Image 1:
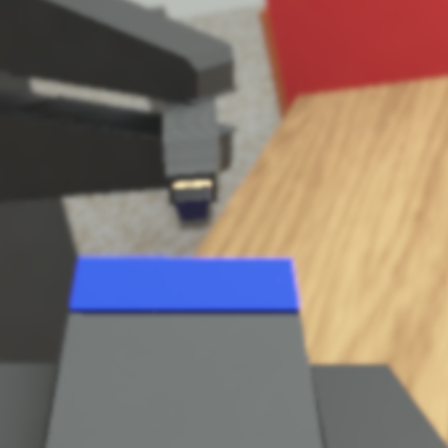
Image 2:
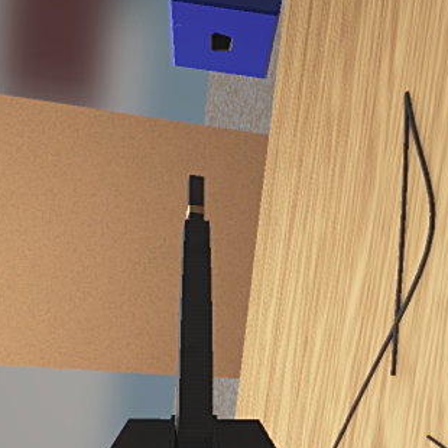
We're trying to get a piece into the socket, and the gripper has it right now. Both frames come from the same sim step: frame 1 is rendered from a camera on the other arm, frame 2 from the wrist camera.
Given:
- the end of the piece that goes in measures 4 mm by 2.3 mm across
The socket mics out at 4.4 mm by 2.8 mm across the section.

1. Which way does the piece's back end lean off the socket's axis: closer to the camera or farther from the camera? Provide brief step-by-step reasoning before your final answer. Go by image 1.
Tip at (192,210)
30 mm back along its center line: (191,133)
If it were straight, that would be at (192,100)
The difference has a component of 31.3 px farther from the camera
At about 7.28 px/mm, that's 31.3 / 7.28 = 4.3 mm
Its back end leans asin(4.3 / 30) = 8° that way, so its tip points closer to the camera
So: Farther

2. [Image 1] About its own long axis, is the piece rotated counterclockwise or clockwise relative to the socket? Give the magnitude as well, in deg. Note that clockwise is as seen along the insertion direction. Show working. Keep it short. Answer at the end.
Across its tip, its midline runs from (173,212) to (211,209)
Matched to the socket, that would run from (173,210) to (211,210)
So it's rolled about 5° clockwise
So: Clockwise, 5 deg
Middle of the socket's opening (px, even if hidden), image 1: (185,336)
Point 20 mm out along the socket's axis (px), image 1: (186,224)
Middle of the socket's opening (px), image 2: (221,43)
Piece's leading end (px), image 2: (196,179)
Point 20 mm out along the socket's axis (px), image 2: (201,165)
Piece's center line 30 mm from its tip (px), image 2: (194,384)
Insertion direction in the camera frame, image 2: [0.15, -0.97, 0.18]
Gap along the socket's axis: 22.1 mm
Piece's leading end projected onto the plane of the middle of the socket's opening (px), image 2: (218,44)
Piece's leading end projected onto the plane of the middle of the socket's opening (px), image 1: (193,331)

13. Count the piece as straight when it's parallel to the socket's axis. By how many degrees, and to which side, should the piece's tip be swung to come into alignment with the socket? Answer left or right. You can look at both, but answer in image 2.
8 degrees, right

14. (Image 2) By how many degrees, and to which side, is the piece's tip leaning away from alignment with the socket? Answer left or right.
8 degrees, left
